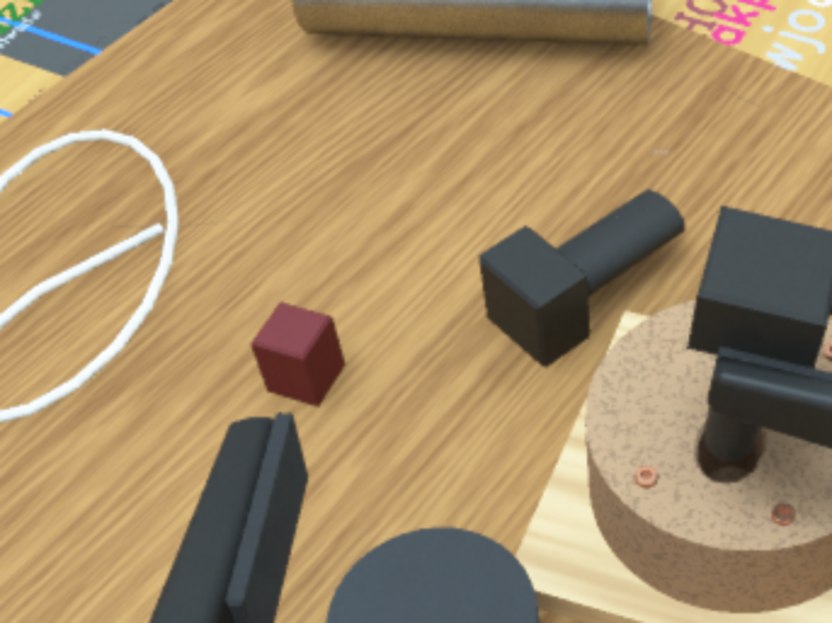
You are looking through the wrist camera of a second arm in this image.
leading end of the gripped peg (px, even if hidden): (730, 431)
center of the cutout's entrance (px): (730, 444)
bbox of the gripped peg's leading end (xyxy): [706, 402, 754, 461]
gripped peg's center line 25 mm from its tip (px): (748, 360)
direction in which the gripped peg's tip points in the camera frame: [-0.09, 0.61, 0.79]
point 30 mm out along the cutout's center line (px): (737, 359)
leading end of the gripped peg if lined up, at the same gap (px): (731, 436)
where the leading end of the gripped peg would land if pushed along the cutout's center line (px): (730, 439)
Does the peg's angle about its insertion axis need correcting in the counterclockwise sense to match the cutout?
No.
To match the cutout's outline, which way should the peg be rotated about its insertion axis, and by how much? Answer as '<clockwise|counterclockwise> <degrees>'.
clockwise 6
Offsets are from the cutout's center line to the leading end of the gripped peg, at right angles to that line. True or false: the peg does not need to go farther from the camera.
True
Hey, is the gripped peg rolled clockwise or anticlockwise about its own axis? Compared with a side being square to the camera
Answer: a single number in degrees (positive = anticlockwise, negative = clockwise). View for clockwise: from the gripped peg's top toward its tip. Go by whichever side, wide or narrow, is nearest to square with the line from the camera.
1
